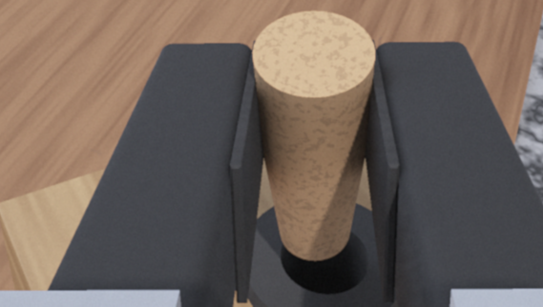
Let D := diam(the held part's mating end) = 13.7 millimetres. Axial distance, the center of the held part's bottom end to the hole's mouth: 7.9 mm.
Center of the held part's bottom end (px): x=314, y=230
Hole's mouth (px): x=324, y=257
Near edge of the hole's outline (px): x=319, y=293
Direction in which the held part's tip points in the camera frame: [0.01, 0.68, 0.73]
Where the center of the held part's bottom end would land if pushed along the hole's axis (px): x=310, y=262
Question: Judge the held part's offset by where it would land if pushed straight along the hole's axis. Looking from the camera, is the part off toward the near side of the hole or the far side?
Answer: Near side
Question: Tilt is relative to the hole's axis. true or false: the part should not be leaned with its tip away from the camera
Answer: true
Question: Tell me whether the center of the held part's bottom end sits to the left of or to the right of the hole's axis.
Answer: Left
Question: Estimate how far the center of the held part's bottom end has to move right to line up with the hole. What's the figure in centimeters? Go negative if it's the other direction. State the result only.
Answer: 0.2
